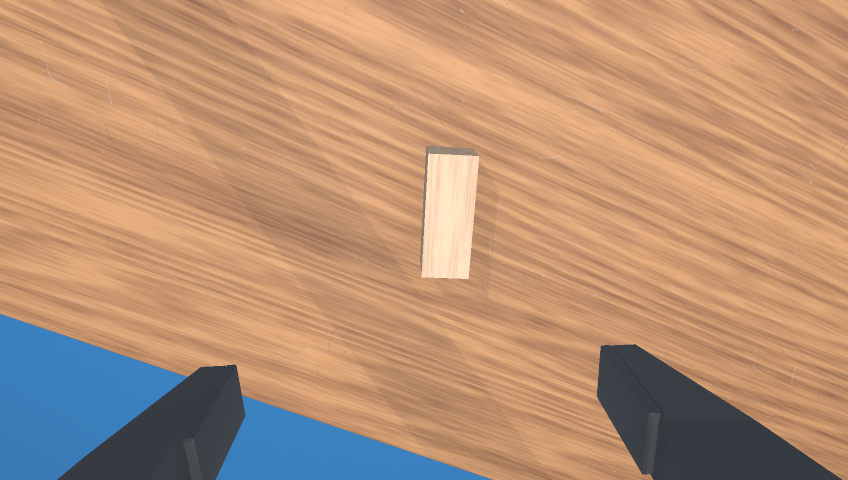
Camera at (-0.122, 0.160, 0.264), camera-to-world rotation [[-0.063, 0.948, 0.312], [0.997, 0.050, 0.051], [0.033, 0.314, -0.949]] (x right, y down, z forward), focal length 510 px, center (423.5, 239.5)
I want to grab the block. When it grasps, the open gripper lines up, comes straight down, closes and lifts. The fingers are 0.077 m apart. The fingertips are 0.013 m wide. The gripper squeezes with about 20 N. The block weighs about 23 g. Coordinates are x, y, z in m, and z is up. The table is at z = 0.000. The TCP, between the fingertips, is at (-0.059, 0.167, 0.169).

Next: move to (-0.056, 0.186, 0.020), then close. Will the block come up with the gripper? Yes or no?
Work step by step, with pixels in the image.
Open fingertips: (373, 219) and (528, 211)
Their height above the table: 0.020 m
Way in: clear.
The fingers overlap it by 0.006 m from their tips.
Width at the pads: 0.024 m
Once gripped, the pads press on it head-on.
Weight: about 23 g
Center of mass: (447, 211), 0.000 m horizontally from the middle of where it's gripped
The pads can hold that.
Answer: Yes

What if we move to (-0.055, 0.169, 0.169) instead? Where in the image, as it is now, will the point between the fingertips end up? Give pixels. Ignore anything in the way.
(430, 397)
